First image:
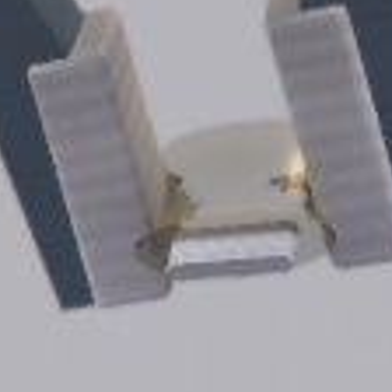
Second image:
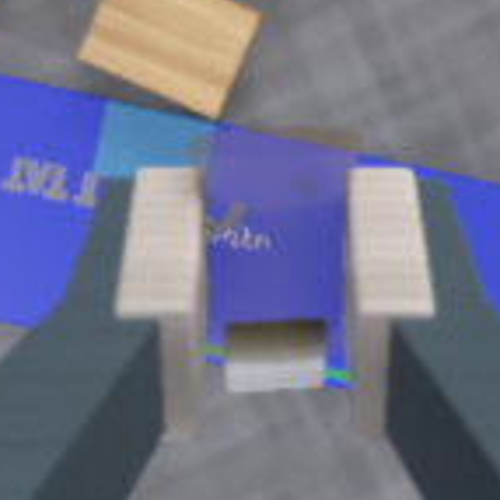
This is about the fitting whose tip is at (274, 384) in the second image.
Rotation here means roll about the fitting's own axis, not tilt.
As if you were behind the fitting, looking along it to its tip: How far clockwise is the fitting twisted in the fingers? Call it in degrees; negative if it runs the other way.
-5
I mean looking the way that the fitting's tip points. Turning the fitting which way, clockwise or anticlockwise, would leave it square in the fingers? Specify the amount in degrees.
clockwise, 5 degrees
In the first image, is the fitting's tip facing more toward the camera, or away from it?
toward
